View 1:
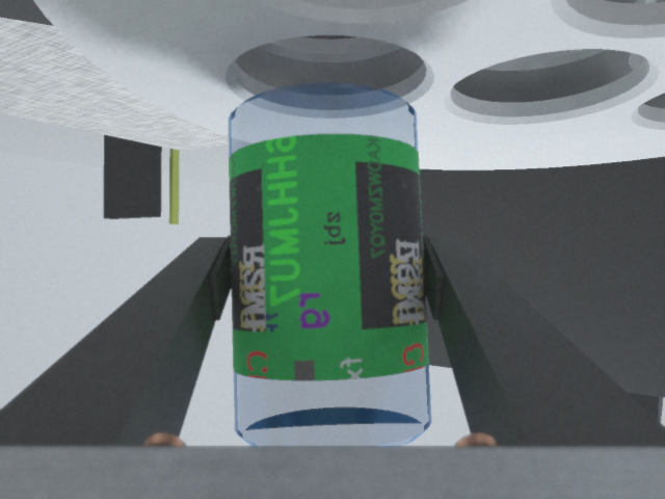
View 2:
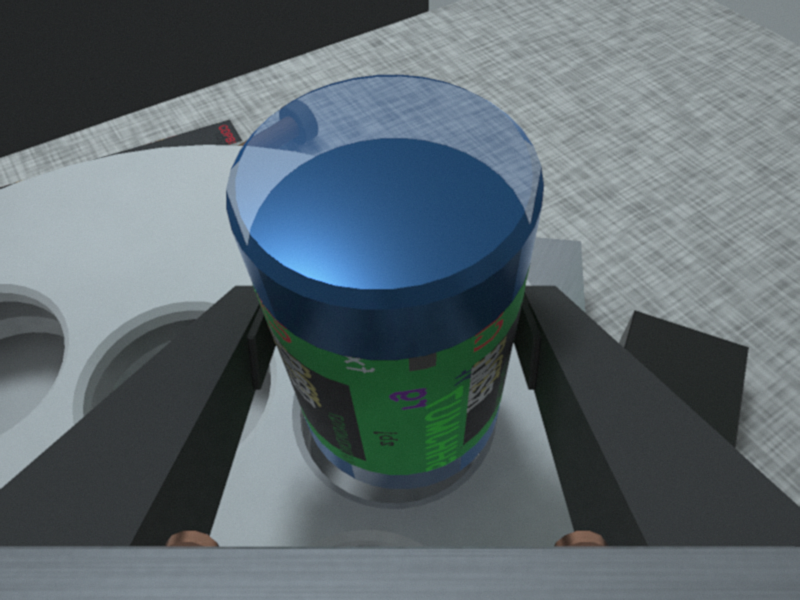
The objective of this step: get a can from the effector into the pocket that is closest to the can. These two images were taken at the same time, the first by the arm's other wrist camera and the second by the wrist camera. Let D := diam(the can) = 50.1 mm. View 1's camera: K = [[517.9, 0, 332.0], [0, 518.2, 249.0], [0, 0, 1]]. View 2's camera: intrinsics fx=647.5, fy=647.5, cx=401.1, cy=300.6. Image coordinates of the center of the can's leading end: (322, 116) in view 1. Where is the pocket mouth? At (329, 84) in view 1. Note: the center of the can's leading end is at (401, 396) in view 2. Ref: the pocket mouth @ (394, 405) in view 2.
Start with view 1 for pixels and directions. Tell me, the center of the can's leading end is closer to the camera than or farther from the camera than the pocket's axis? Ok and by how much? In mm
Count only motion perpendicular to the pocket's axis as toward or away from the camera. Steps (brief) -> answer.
View 1: leading end at (322, 116), pocket at (329, 84)
View 2: leading end at (401, 396), pocket at (394, 405)
Let g be the gap along the axis, d the offset away from view 1's camera, and s the offset to the right in view 1
s ≈ -2.1 mm
In view 1 it looks 8.1 mm out along the axis: 0.93 g + 0.37 d = 8.1
In view 2 it looks 2.4 mm out along the axis: 0.42 g + 0.91 d + 0.03 s = 2.4
Solving: g = 9.3 mm, d = -1.6 mm
So: Closer, 1.6 mm
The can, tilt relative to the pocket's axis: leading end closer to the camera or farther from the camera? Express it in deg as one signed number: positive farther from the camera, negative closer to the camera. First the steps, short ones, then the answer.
If it were straight, the can would be seen about 71° from end-on
It's seen about 71° from end-on
Its tail end leans 71 - 71 = 0°
So: 0
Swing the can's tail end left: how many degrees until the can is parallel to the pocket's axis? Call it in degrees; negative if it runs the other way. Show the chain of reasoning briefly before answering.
Leading end at (322, 116)
50 mm back along its center line: (328, 303)
If it were straight, that would be at (322, 303)
The difference has a component of 6.9 px right
At about 3.82 px/mm, that's 6.9 / 3.82 = 1.8 mm
Its tail end leans asin(1.8 / 50) = 2° that way, so its leading end points left
So: 2
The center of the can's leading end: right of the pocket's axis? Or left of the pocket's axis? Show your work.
Leading end at (322, 116), pocket at (329, 84)
Gap along the axis ≈ 9.4 mm
Pushed straight in, it lands at (322, 82)
Its miss has a component of 7.5 px left
Scale that way ≈ 3.68 px/mm
Offset = 7.5 / 3.68 = 2.0 mm
So: Left
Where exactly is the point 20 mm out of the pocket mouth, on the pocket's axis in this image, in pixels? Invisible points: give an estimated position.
(329, 156)
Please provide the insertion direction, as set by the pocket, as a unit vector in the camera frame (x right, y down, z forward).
[0.00, -1.00, 0.07]
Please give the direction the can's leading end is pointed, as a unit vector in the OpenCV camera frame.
[-0.04, -1.00, 0.07]
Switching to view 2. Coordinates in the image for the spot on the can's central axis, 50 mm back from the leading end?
(392, 286)
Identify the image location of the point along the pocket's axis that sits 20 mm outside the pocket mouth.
(393, 371)
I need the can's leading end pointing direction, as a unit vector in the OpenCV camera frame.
[0.04, 0.56, 0.83]
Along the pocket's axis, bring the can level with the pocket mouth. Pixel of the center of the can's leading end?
(401, 411)
